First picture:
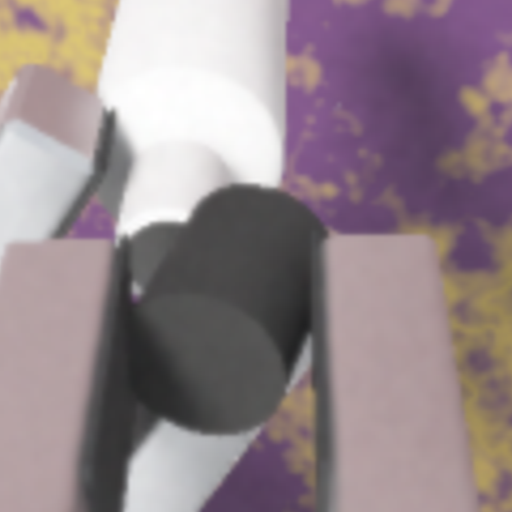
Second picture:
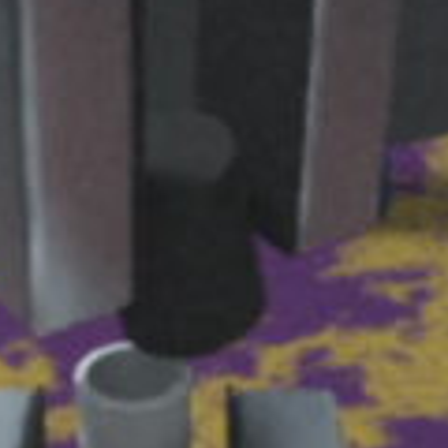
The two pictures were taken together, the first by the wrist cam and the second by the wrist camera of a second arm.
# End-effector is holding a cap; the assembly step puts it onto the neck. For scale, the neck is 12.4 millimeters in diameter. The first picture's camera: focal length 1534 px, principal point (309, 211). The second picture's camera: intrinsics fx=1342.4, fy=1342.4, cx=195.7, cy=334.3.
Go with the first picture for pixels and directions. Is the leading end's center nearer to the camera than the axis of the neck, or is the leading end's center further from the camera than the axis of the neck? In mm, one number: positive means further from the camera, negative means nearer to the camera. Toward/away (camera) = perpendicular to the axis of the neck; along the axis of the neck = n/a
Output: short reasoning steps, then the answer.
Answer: The first picture: leading end at (259, 250), neck at (169, 259)
The second picture: leading end at (193, 308), neck at (132, 373)
Let g be the gap along the axis, d the offset away from the first picture's camera, and s the offset to the right in the first picture
s ≈ 9.5 mm
In the first picture it looks -2.3 mm out along the axis: 0.54 g + 0.84 d - 0.04 s = -2.3
In the second picture it looks 6.9 mm out along the axis: 0.82 g - 0.52 d + 0.23 s = 6.9
Solving: g = 3.1 mm, d = -4.2 mm
So: -4.2

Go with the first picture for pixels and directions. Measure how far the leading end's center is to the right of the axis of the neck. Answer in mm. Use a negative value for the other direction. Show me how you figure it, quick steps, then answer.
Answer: Leading end at (259, 250), neck at (169, 259)
Gap along the axis ≈ 3.1 mm
Pushed straight on, it lands at (260, 234)
Its miss has a component of 87.9 px to the right
Scale that way ≈ 9.24 px/mm
Offset = 87.9 / 9.24 = 9.5 mm
So: +9.5

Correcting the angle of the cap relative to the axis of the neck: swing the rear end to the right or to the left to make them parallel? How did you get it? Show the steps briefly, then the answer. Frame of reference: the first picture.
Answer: Leading end at (259, 250)
20 mm back along its center line: (203, 361)
If it were straight, that would be at (254, 361)
The difference has a component of 51.0 px to the left
At about 10.52 px/mm, that's 51.0 / 10.52 = 4.8 mm
Its rear end leans asin(4.8 / 20) = 14° that way, so its leading end points to the right
So: Right
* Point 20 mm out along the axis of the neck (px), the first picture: (154, 368)
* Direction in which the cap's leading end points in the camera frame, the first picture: [0.24, -0.51, 0.83]
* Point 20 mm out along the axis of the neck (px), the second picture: (127, 208)
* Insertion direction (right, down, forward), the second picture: [0.00, 0.84, 0.55]
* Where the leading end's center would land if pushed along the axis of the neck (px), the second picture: (193, 332)

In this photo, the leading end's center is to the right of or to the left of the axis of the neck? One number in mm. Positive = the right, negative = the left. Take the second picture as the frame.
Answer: +6.8

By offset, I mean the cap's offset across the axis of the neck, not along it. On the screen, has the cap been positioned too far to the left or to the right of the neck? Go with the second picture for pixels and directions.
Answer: It has been positioned too far to the right.
